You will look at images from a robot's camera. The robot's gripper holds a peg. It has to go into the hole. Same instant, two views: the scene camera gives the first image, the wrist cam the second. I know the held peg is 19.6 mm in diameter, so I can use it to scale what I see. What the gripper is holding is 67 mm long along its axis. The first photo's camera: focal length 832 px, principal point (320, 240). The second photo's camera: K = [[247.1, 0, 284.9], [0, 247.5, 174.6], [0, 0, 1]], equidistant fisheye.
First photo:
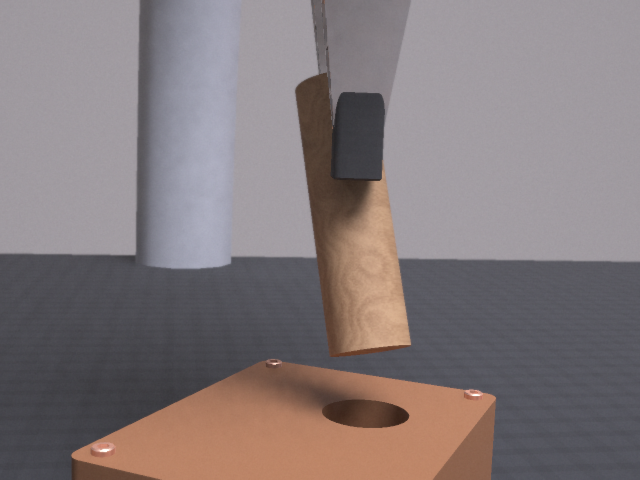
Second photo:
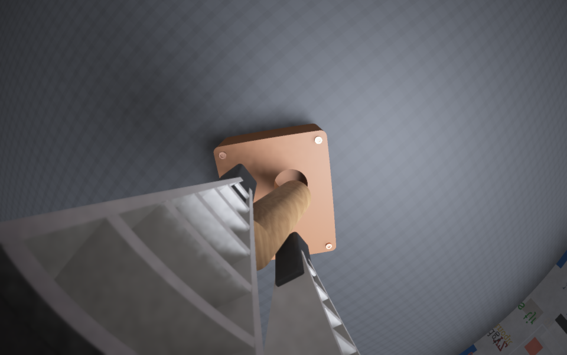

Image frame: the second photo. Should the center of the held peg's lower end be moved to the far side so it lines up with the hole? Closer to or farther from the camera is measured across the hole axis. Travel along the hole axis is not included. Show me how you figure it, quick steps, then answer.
The second photo: tip at (294, 197), hole at (290, 185)
The first photo: tip at (370, 351), hole at (365, 413)
Let g be the gap along the axis, d the offset away from the second photo's camera, and s the offset to the right in the second photo
s ≈ 0.9 mm
In the second photo it looks 7.0 mm out along the axis: 0.38 g + 0.93 d - 0.01 s = 7.0
In the first photo it looks 14.5 mm out along the axis: 0.95 g - 0.3 d - 0.11 s = 14.5
Solving: g = 15.7 mm, d = 1.1 mm
Final answer: no
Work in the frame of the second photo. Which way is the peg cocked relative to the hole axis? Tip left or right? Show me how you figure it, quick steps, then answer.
Tip at (294, 197)
50 mm back along its center line: (262, 227)
If it were straight, that would be at (302, 250)
The difference has a component of 35.6 px left
At about 2.59 px/mm, that's 35.6 / 2.59 = 13.7 mm
Its rear end leans asin(13.7 / 50) = 16° that way, so its tip points right
Final answer: right
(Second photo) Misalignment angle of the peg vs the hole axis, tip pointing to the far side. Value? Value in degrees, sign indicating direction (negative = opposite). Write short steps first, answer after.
Tip at (294, 197)
50 mm back along its center line: (262, 227)
If it were straight, that would be at (302, 250)
The difference has a component of 23.5 px to the near side
At about 2.13 px/mm, that's 23.5 / 2.13 = 11.0 mm
Its rear end leans asin(11.0 / 50) = 13° that way, so its tip points to the far side
Final answer: 13
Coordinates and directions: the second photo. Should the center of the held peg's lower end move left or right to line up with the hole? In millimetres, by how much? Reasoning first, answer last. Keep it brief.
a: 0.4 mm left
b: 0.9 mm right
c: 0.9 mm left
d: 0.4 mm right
Tip at (294, 197), hole at (290, 185)
Gap along the axis ≈ 15.8 mm
Pushed straight in, it lands at (292, 186)
Its miss has a component of 1.5 px right
Scale that way ≈ 1.59 px/mm
Offset = 1.5 / 1.59 = 0.9 mm
Final answer: c
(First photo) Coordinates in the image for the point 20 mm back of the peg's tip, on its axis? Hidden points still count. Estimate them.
(358, 268)
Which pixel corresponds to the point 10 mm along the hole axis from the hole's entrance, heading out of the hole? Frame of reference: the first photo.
(367, 372)
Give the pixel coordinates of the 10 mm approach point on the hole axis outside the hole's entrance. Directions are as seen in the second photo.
(291, 191)
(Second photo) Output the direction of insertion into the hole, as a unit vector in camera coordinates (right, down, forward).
[-0.03, -0.33, 0.94]
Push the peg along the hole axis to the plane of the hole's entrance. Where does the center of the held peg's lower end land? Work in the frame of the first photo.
(367, 415)
